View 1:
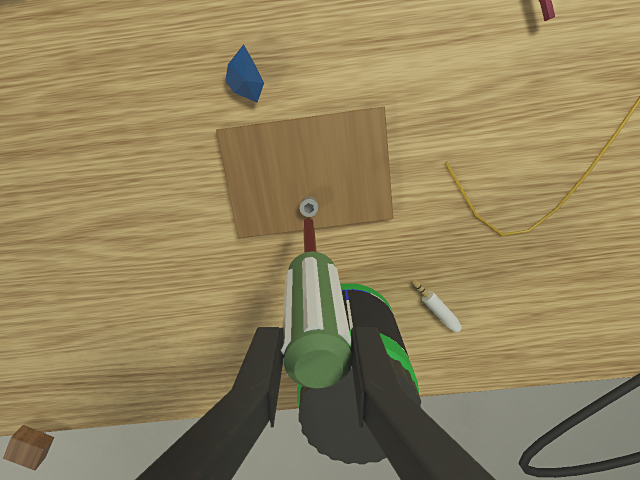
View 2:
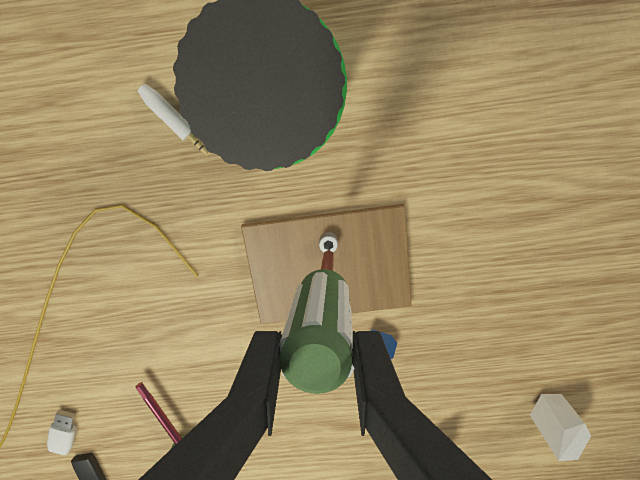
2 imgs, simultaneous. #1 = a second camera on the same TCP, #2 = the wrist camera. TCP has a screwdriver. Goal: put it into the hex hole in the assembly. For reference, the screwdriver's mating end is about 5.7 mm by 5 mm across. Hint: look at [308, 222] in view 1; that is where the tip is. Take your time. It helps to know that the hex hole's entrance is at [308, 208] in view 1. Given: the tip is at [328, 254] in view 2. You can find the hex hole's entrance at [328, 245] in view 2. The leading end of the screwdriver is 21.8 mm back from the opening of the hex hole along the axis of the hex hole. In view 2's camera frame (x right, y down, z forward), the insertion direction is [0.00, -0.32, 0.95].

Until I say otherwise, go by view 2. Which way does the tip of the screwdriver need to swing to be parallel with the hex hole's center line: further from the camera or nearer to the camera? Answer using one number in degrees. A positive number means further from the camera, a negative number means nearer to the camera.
-5.8
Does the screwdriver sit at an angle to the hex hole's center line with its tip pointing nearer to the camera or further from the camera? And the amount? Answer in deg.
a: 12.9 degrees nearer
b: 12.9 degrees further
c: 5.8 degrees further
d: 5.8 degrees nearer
c
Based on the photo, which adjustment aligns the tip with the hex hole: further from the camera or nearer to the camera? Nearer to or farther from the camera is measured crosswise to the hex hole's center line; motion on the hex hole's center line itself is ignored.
Further
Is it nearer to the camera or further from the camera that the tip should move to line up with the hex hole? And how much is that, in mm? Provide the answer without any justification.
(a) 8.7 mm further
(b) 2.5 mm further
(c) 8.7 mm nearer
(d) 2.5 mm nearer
b
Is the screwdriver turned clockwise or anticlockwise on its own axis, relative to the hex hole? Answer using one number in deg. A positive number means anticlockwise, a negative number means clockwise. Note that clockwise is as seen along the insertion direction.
-7.5
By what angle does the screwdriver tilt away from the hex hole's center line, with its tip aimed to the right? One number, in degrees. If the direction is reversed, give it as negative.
2.7
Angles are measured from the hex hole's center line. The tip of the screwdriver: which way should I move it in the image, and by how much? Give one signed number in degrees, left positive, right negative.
2.7°
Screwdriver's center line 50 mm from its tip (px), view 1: [311, 265]
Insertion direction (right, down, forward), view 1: [0.00, -0.31, 0.95]
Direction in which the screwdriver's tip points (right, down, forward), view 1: [-0.05, -0.40, 0.91]
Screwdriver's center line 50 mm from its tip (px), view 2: [324, 287]
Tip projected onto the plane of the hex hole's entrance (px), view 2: [327, 241]
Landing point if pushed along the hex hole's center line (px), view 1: [309, 212]
